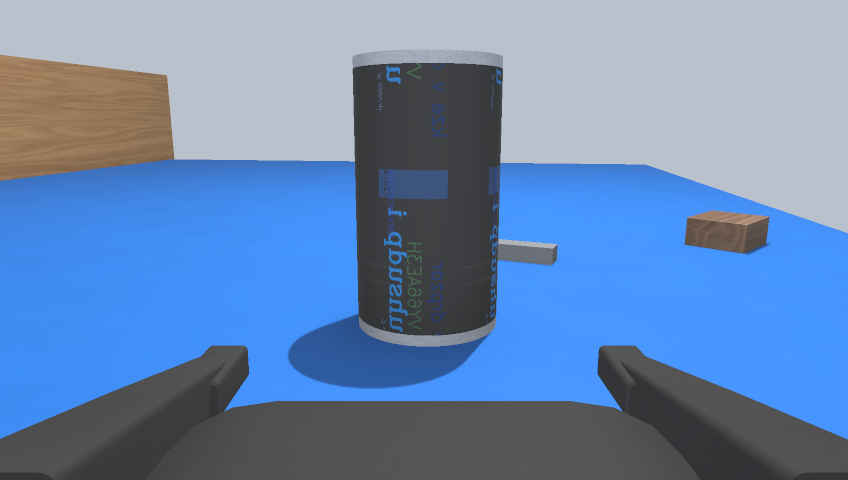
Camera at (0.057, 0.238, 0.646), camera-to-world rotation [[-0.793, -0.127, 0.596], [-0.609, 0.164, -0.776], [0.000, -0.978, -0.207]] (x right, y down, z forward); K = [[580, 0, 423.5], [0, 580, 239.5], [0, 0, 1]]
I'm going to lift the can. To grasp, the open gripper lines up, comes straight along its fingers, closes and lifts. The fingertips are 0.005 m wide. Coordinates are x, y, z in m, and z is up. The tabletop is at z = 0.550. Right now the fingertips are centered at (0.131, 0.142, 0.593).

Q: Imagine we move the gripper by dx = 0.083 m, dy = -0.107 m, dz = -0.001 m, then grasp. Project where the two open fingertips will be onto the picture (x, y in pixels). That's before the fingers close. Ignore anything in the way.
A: (336, 239) and (508, 239)

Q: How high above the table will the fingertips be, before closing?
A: 0.042 m

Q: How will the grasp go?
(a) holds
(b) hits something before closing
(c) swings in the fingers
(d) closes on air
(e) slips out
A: a

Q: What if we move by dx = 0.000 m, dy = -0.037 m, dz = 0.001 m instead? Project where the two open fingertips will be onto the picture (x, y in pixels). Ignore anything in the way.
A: (361, 315) and (648, 315)

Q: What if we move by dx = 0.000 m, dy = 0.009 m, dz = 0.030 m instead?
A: (201, 237) and (589, 237)

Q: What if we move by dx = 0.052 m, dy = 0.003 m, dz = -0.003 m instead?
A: (123, 328) and (407, 328)

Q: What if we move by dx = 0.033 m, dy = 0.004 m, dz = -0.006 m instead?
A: (156, 356) and (463, 356)

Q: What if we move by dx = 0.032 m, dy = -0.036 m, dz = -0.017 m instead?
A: (286, 348) and (537, 348)

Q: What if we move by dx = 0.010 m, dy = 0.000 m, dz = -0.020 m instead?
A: (229, 427) and (553, 427)

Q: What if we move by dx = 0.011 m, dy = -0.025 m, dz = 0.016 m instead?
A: (299, 263) and (596, 264)
